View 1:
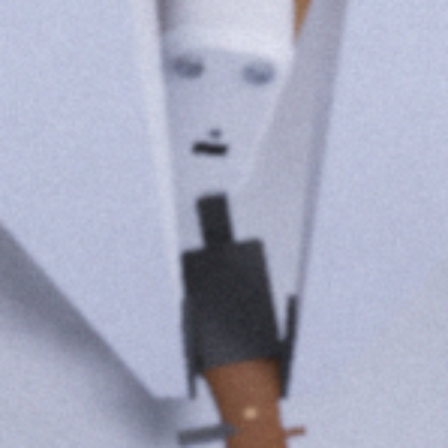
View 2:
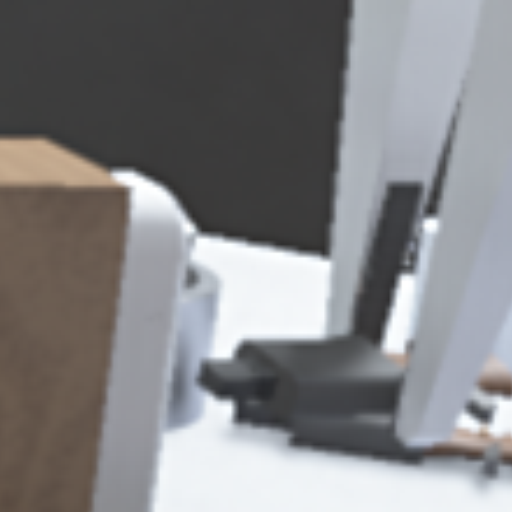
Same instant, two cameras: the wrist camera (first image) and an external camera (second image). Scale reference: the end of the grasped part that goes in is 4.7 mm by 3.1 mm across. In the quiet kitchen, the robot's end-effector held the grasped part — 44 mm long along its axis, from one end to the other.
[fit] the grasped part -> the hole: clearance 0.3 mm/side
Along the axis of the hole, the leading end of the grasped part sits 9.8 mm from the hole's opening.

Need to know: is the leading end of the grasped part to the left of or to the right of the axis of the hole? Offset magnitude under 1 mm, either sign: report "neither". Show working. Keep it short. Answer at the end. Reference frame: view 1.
Tip at [210, 199], hole at [210, 149]
Gap along the axis ≈ 9.8 mm
Pushed straight in, it lands at [211, 139]
Its miss has a component of 1.3 px to the right
Scale that way ≈ 6.69 px/mm
Offset = 1.3 / 6.69 = 0.2 mm
So: neither
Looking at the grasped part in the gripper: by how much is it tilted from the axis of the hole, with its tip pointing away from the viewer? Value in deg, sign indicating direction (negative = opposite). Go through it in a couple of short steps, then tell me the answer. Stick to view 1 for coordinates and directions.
If it were straight, the grasped part would be seen about 61° from end-on
It's seen about 65° from end-on
Its tail end leans 65 - 61 = 4° away from the viewer, so its tip points toward the viewer
So: -4
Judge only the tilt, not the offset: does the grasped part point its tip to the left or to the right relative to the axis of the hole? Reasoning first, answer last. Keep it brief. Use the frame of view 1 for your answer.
Tip at [210, 199]
30 mm back along its center line: [246, 394]
If it were straight, that would be at [208, 394]
The difference has a component of 37.6 px to the right
At about 7.05 px/mm, that's 37.6 / 7.05 = 5.3 mm
Its tail end leans asin(5.3 / 30) = 10° that way, so its tip points to the left
So: Left
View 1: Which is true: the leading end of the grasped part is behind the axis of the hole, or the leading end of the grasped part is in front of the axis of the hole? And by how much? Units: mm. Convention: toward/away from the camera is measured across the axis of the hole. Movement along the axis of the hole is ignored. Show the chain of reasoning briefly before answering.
View 1: tip at [210, 199], hole at [210, 149]
View 2: tip at [209, 380], hole at [129, 403]
Let g be the gap along the axis, d the offset away from view 1's camera, and s the offset to the right in view 1
s ≈ 0.2 mm
In view 1 it looks 7.0 mm out along the axis: 0.86 g + 0.51 d = 7.0
In view 2 it looks -2.6 mm across the axis (down is positive): 0.9 d - 0.43 s = -2.6
Solving: g = 9.8 mm, d = -2.8 mm
So: 2.8 mm in front
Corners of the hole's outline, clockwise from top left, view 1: [194, 140], [230, 144], [225, 157], [190, 153]
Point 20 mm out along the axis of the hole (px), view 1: [208, 272]
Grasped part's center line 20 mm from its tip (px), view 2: [341, 376]
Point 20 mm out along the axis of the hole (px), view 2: [282, 403]
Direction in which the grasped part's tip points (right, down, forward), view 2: [-0.79, 0.03, -0.61]
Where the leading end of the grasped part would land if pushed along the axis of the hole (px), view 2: [133, 380]
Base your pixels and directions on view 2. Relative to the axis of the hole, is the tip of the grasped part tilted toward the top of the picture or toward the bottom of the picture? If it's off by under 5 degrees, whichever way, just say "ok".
ok
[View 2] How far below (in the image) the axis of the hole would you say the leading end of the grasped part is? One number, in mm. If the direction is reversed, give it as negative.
-2.6
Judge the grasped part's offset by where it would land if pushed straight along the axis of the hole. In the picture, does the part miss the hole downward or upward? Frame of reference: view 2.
It misses upward in the picture.
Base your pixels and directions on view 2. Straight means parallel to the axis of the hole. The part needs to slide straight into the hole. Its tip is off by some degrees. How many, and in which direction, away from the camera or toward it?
11 degrees, toward the camera.
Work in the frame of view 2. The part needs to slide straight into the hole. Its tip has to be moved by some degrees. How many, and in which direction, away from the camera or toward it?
11 degrees, away from the camera.
